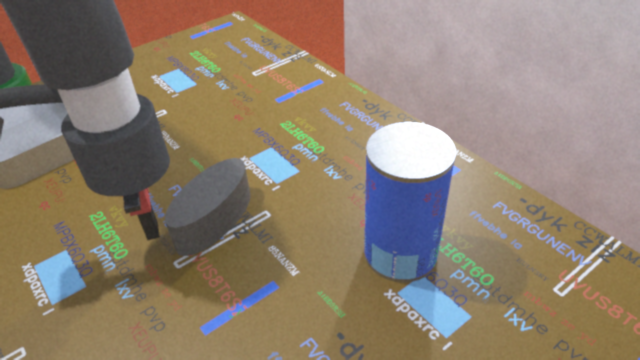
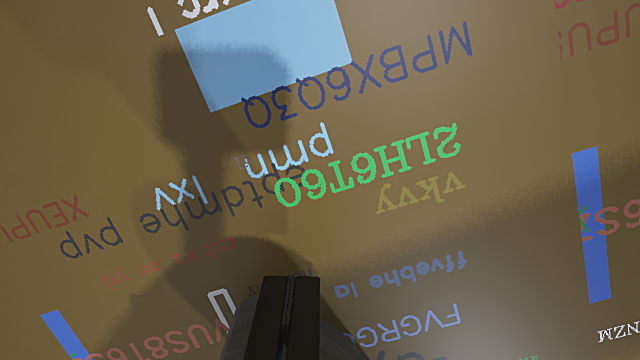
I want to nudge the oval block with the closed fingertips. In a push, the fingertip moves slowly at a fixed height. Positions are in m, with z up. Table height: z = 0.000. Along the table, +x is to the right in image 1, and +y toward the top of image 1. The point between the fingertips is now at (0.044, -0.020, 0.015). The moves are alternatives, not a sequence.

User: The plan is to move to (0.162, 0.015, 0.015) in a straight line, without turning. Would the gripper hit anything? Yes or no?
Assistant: Yes

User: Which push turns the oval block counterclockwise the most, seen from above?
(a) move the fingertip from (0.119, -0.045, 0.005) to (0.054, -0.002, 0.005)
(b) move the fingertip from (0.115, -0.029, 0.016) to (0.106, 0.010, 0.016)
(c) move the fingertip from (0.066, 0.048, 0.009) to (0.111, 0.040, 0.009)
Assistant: (b)

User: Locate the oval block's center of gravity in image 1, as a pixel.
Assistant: (210, 205)

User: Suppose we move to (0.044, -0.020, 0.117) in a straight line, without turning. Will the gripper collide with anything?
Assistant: No.

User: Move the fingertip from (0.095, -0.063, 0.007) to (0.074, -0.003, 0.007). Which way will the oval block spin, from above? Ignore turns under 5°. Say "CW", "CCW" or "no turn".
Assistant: CW

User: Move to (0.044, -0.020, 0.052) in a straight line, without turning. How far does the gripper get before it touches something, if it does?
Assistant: All the way

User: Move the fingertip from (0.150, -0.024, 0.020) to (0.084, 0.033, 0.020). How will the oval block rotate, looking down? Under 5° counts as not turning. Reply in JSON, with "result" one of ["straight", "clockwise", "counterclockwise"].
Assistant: {"result": "counterclockwise"}

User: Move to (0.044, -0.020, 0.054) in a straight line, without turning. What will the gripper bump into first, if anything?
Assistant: Nothing

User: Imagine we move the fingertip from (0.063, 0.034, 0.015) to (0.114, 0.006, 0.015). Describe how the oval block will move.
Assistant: It slides, and turns clockwise by about 35° (seen from above).

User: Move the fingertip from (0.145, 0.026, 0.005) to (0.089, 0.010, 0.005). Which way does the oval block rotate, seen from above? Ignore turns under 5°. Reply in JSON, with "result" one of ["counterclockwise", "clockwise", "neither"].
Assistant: {"result": "counterclockwise"}

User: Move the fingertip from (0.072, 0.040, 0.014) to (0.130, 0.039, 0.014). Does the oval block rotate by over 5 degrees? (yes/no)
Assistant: yes
